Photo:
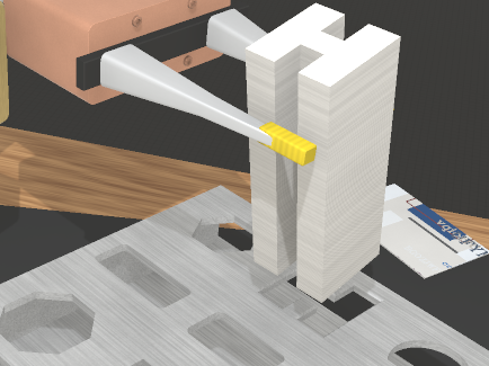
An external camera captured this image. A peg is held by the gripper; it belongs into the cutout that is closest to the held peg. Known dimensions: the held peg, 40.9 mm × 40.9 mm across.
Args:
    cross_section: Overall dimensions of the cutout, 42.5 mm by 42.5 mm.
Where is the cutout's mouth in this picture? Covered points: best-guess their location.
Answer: (319, 295)
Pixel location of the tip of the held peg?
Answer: (316, 257)
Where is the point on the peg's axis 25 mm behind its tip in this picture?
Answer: (317, 217)
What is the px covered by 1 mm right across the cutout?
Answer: 2.1
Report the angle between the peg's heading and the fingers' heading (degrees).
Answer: 89
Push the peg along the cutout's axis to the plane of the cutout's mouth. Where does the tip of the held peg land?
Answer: (307, 301)
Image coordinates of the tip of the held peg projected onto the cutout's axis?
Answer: (327, 252)
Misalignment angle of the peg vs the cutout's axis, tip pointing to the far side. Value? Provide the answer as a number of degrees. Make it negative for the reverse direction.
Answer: 10
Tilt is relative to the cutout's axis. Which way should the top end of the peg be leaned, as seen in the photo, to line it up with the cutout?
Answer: Right
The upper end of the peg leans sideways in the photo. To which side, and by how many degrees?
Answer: Left, 6°
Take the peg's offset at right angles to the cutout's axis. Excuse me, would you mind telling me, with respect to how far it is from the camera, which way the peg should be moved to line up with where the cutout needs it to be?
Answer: Farther from the camera
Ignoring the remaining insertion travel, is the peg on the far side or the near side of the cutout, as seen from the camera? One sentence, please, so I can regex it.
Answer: It is on the near side.
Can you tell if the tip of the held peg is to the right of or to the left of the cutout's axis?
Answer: Left
